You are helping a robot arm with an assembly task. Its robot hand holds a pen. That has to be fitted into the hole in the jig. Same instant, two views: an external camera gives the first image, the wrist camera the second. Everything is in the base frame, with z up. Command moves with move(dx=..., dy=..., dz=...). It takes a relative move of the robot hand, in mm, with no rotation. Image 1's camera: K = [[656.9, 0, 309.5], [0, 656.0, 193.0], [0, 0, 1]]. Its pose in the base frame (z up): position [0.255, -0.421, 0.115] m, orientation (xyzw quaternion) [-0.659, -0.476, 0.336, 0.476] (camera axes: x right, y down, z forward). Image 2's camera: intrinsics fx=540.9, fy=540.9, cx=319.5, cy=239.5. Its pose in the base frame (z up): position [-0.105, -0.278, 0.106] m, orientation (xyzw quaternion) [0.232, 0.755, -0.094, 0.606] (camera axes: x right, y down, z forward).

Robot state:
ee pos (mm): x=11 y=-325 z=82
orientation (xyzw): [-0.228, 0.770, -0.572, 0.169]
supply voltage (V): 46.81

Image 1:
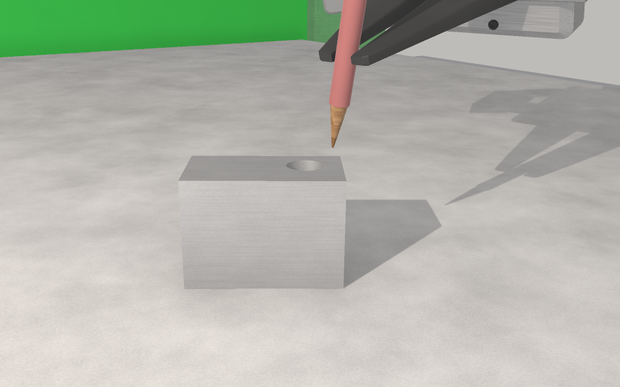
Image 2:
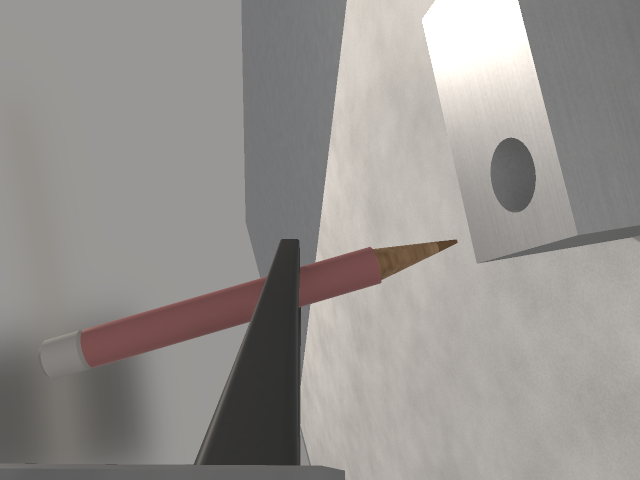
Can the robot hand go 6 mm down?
move(dx=0, dy=0, dz=-6)
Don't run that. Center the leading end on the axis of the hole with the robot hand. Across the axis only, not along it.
move(dx=-13, dy=-8, dz=0)
